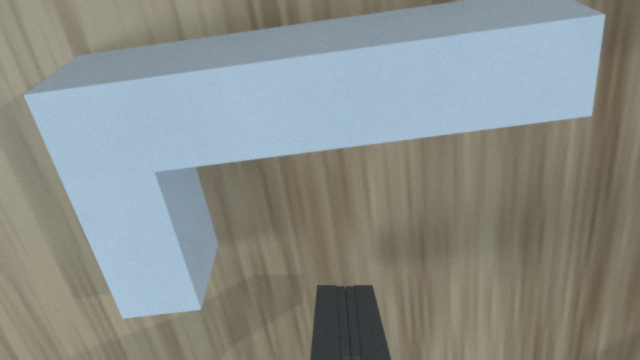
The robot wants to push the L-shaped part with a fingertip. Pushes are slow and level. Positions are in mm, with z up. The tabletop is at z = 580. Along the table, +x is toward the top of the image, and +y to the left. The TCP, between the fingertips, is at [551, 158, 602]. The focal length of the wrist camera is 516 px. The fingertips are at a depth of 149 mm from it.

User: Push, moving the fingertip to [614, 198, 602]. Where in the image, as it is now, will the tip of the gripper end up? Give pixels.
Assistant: [175, 95]

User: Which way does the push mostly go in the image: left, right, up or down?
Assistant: up

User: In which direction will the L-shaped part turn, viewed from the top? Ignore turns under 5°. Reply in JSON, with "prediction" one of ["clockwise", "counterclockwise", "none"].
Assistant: {"prediction": "clockwise"}
